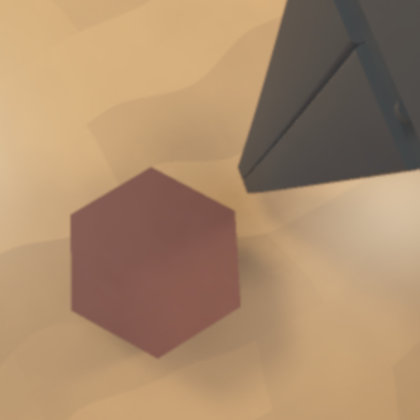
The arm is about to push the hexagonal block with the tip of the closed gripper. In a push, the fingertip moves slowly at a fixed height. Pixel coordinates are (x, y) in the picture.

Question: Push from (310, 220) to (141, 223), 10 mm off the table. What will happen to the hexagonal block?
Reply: It slides, and turns counterclockwise by about 30° (seen from above).
